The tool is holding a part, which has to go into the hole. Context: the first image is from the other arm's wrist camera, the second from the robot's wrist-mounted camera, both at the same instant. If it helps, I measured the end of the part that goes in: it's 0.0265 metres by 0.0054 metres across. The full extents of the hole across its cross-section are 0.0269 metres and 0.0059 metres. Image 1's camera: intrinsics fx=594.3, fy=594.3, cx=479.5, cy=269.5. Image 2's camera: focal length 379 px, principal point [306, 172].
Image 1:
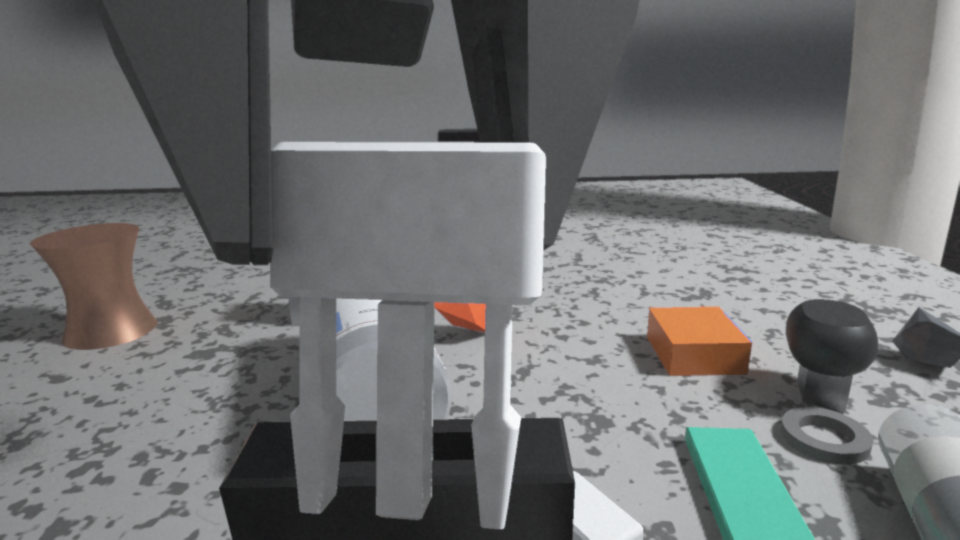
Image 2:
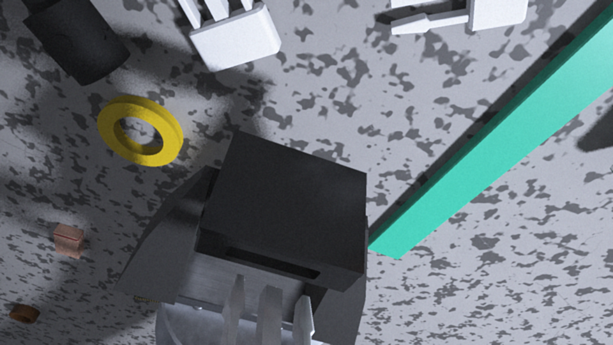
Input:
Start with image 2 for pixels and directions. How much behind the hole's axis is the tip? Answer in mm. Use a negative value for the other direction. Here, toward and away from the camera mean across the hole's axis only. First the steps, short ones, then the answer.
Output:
Image 2: tip at [271, 291], hole at [273, 263]
Image 1: tip at [404, 509], hole at [393, 446]
Let g be the gap along the axis, d the offset away from image 2's camera, and s the offset to the right in image 2
s ≈ 1.0 mm
In image 2 it looks 8.1 mm out along the axis: 0.89 g + 0.45 d = 8.1
In image 1 it looks -7.2 mm out along the axis: 0.77 g - 0.63 d - 0.02 s = -7.2
Solving: g = 2.1 mm, d = 13.9 mm
Final answer: 13.9
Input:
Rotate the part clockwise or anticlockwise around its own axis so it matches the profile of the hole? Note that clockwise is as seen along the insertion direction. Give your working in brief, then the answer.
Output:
Across its tip, its midline runs from [234, 279] to [306, 302]
Matched to the hole, that would run from [232, 282] to [308, 299]
So it's rolled about 7° clockwise
Final answer: Anticlockwise
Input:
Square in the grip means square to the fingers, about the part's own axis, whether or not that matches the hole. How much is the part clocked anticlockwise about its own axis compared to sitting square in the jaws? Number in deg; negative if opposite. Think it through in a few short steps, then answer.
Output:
Across its tip, its midline runs from [234, 279] to [306, 302]
Square in the fingers, that would run from [231, 292] to [310, 289]
So it's rolled about 28° clockwise
Final answer: -28
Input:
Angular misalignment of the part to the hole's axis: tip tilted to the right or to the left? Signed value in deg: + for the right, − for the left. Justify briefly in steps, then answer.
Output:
Tip at [271, 291]
10 mm back along its center line: [269, 319]
If it were straight, that would be at [264, 324]
The difference has a component of 3.5 px to the right
At about 3.53 px/mm, that's 3.5 / 3.53 = 1.0 mm
Its back end leans asin(1.0 / 10) = 6° that way, so its tip points to the left
Final answer: -6
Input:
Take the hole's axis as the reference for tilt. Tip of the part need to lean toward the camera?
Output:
Yes
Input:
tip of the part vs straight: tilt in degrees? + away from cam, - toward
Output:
+18°
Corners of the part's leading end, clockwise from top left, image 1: [316, 491], [507, 506], [503, 529], [298, 512]
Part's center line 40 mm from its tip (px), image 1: [408, 165]
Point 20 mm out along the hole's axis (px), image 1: [380, 320]
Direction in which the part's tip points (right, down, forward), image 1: [-0.02, 1.00, 0.08]
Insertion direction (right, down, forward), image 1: [0.03, 0.92, 0.40]
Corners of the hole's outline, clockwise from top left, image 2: [228, 245], [321, 271], [314, 280], [224, 255]
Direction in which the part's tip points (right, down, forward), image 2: [-0.03, -0.52, 0.85]
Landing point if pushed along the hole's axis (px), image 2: [272, 284]
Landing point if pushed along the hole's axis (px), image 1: [406, 522]
